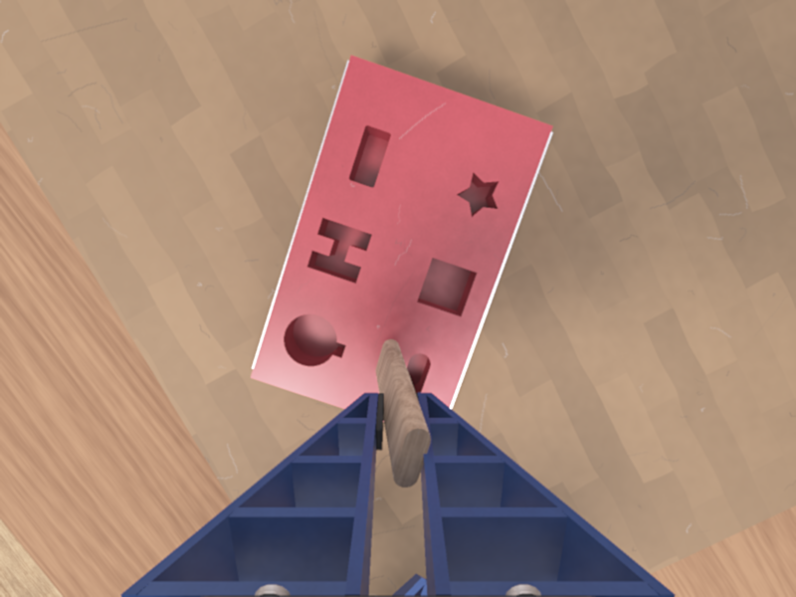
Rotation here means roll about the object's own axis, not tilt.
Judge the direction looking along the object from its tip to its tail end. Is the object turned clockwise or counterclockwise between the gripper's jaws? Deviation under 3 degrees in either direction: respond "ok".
counterclockwise
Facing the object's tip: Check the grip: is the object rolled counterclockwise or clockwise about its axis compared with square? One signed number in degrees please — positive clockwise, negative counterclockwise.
-17
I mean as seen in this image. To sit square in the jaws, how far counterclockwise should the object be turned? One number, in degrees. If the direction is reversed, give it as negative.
17
